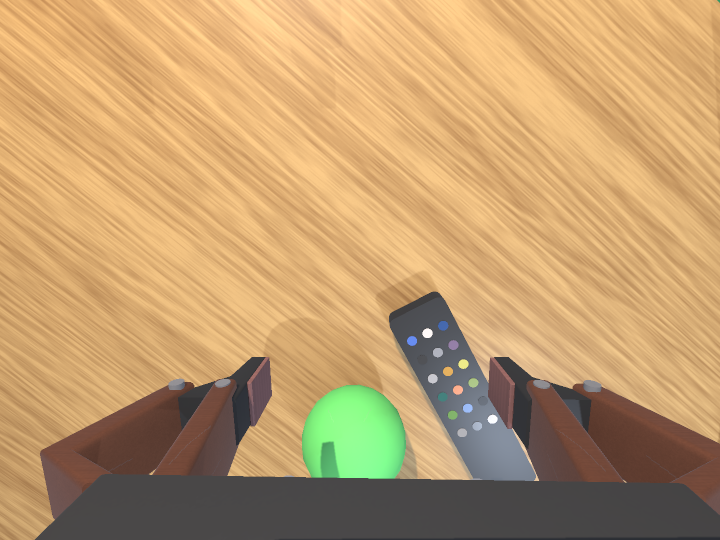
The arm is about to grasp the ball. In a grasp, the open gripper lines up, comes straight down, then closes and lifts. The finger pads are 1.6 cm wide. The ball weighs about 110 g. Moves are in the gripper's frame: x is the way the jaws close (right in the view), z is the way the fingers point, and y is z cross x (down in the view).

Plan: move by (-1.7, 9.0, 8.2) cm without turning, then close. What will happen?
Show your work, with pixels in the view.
Open fingertips: (290, 440) and (416, 442)
Their height above the table: 3.9 cm
Way in: clear.
The fingers overlap it by 3.2 cm from their tips.
Width at the pads: 6.9 cm
Once gripped, the pads press on it about 10° from head-on.
Weight: about 110 g
Center of mass: (353, 439), 0.2 cm horizontally from the middle of where it's gripped
The pads can hold that.
Answer: It's held firmly, and lifts cleanly.

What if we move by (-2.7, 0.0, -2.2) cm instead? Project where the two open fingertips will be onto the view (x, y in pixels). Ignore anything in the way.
(174, 407) and (427, 408)

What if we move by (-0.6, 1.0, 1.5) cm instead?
(269, 379) and (462, 380)

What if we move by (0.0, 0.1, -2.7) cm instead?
(245, 420) and (517, 422)
